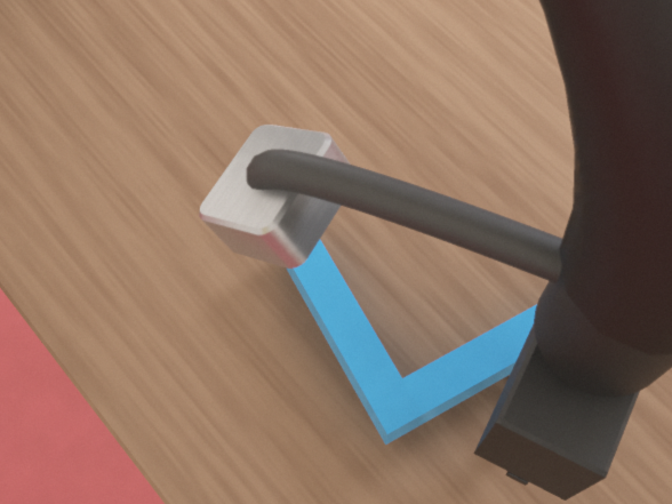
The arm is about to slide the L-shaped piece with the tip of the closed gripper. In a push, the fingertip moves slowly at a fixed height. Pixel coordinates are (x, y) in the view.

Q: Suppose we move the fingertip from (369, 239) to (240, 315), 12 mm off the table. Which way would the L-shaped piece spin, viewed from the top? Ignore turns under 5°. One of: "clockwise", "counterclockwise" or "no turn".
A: counterclockwise
